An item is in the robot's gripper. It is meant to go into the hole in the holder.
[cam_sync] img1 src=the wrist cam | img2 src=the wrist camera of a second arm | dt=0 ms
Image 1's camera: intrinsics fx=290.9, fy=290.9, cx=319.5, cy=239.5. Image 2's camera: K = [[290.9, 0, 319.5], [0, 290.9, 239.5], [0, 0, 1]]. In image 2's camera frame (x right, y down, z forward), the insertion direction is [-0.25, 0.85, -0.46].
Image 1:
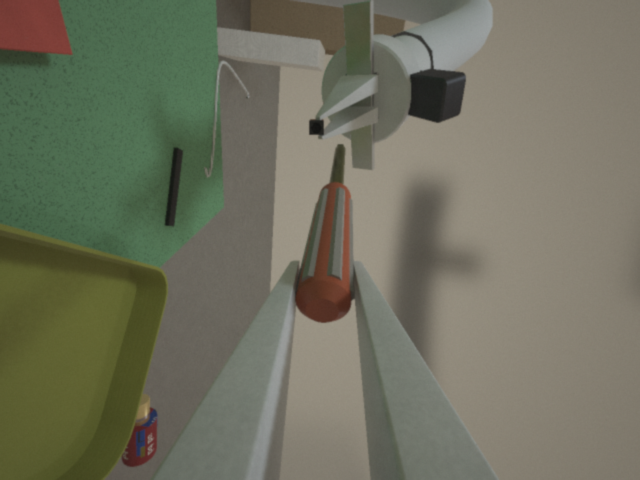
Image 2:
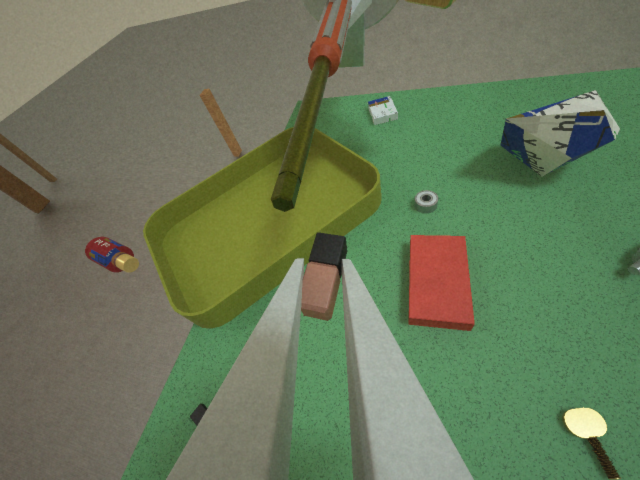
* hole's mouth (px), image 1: [316, 127]
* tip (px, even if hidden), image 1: [340, 148]
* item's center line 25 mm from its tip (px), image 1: [339, 158]
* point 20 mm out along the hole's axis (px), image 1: [316, 130]
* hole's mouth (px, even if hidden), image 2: [332, 242]
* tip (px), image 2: [282, 204]
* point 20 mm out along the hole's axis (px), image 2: [345, 194]
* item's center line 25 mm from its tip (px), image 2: [298, 148]
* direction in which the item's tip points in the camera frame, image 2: [-0.14, 0.82, -0.56]
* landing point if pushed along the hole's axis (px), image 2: [281, 206]
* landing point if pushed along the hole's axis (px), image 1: [340, 148]

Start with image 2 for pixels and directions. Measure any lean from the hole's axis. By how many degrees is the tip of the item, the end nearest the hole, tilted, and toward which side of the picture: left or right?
4.7° to the right

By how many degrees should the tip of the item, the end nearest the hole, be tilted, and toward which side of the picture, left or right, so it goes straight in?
4.7° to the left

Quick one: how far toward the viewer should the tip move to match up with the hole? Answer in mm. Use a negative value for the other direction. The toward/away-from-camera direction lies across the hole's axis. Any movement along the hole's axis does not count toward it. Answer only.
-11.6

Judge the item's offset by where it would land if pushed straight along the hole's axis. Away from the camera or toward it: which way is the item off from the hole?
toward

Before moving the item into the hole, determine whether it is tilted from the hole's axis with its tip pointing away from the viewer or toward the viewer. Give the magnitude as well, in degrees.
6.9 deg toward

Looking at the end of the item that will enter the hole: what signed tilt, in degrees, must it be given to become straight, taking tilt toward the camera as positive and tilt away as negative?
-6.9°

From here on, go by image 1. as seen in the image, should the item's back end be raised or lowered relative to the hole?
it should be raised.

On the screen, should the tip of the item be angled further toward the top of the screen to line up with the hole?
No

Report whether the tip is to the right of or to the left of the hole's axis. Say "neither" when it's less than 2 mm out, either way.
right
